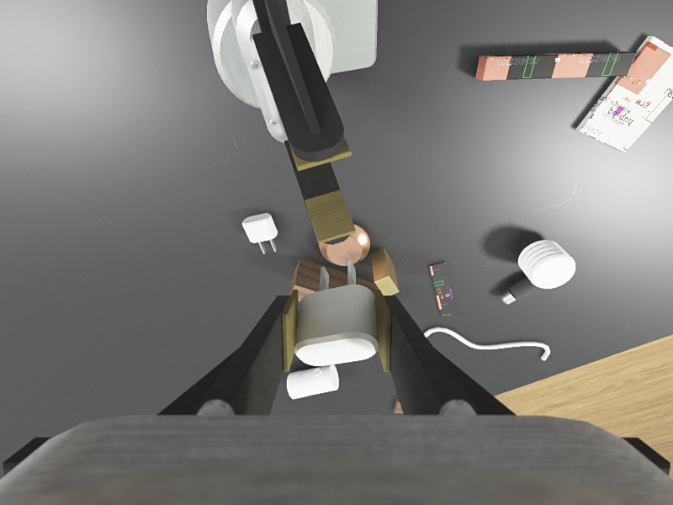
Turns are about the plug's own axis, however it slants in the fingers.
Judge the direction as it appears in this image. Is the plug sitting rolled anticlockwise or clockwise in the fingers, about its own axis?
Anticlockwise
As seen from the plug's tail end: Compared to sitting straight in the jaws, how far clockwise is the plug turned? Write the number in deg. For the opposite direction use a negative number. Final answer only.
-20
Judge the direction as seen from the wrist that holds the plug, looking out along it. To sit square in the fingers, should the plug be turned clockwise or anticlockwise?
Clockwise
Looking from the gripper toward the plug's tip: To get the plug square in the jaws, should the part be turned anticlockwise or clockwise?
Clockwise
